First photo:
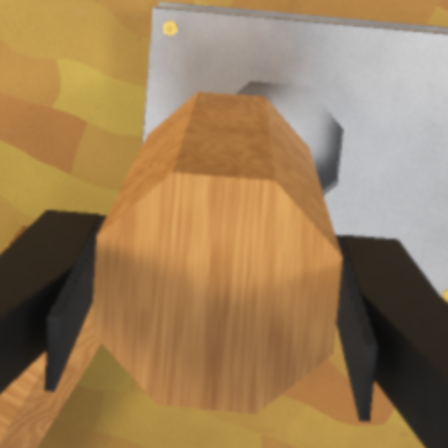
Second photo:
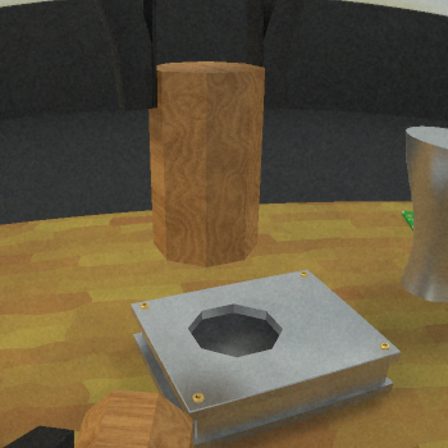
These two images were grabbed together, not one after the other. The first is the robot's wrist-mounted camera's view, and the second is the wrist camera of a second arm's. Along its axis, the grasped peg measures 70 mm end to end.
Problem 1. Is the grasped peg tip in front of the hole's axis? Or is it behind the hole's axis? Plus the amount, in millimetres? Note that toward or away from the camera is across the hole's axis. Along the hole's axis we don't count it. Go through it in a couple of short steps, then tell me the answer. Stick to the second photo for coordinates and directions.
The second photo: tip at (205, 243), hole at (235, 328)
The first photo: tip at (225, 172), hole at (272, 150)
Let g be the gap along the axis, d the offset away from the second photo's camera, and s the offset to the right in the second photo
s ≈ -13.3 mm
In the second photo it looks 33.5 mm out along the axis: 0.83 g + 0.56 d + 0.02 s = 33.5
In the first photo it looks 4.0 mm out along the axis: 0.25 g - 0.78 d + 0.57 s = 4.0
Solving: g = 41.7 mm, d = -1.5 mm
Final answer: In front, 1.5 mm
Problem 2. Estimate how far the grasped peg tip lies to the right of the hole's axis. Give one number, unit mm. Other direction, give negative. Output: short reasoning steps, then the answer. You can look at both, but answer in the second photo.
Tip at (205, 243), hole at (235, 328)
Gap along the axis ≈ 41.8 mm
Pushed straight in, it lands at (205, 330)
Its miss has a component of 30.1 px to the left
Scale that way ≈ 2.26 px/mm
Offset = 30.1 / 2.26 = 13.3 mm
Final answer: -13.3
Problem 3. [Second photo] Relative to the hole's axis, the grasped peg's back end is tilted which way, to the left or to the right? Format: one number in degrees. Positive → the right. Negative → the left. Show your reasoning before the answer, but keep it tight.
Tip at (205, 243)
50 mm back along its center line: (206, 120)
If it were straight, that would be at (206, 120)
The difference has a component of 0.0 px to the left
At about 2.76 px/mm, that's 0.0 / 2.76 = 0.0 mm
Its back end leans asin(0.0 / 50) = 0° that way
Final answer: 0
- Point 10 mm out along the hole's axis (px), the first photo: (273, 159)
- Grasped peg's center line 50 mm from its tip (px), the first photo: (219, 248)
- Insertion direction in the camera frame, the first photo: [0.06, -0.12, 0.99]
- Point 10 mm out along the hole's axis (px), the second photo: (236, 309)
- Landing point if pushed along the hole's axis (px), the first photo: (229, 133)
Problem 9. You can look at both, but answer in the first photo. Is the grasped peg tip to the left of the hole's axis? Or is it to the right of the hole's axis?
Left
